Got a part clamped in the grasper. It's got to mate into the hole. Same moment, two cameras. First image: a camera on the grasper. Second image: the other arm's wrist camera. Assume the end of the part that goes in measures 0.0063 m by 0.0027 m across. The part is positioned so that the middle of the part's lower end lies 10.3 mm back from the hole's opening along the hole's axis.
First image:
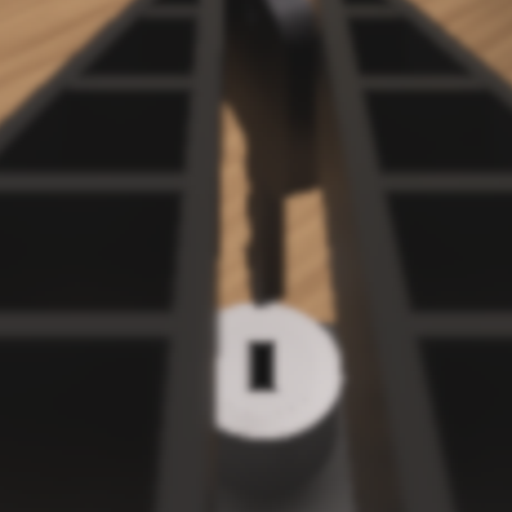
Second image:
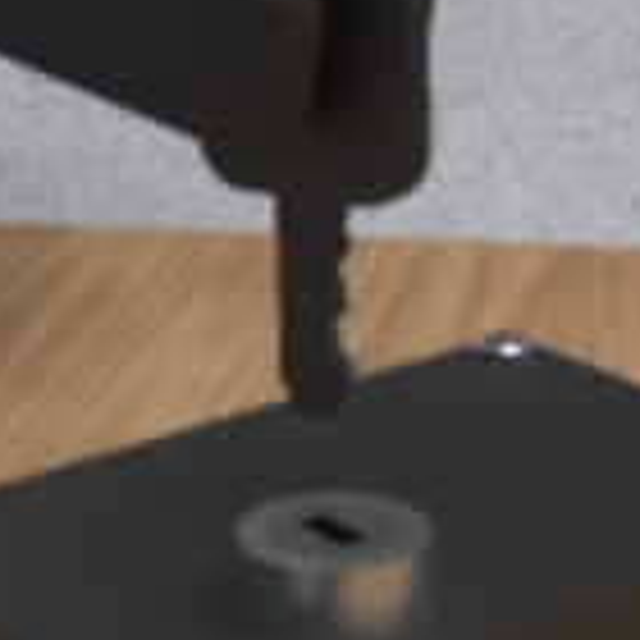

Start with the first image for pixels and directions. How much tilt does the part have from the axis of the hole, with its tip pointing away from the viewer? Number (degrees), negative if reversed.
1

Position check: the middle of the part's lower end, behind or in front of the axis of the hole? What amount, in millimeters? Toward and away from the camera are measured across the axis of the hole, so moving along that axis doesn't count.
1.5 mm in front

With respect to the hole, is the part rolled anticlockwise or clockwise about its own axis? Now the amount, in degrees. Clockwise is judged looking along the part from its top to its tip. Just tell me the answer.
19 degrees anticlockwise

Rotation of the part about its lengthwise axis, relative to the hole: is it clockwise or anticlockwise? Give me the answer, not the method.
Anticlockwise

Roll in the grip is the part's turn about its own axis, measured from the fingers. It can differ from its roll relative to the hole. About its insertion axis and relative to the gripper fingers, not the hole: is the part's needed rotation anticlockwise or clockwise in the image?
clockwise

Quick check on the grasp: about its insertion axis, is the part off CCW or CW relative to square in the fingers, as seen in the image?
CCW

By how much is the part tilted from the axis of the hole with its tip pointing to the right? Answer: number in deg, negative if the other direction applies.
1
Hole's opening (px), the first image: (261, 366)
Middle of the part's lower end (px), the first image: (264, 300)
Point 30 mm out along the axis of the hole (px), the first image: (267, 133)
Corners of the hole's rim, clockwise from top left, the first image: (246, 340), (275, 340), (277, 393), (246, 393)
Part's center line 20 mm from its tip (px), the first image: (264, 143)
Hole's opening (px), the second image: (333, 530)
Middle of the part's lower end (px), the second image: (319, 416)
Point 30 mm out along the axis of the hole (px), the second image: (323, 203)
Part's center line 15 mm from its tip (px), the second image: (314, 251)
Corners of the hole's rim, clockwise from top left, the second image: (294, 523), (323, 513), (372, 537), (342, 547)
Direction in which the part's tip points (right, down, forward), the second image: [0.04, 0.98, 0.18]
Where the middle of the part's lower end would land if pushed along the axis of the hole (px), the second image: (322, 525)
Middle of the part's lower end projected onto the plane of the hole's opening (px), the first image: (261, 378)
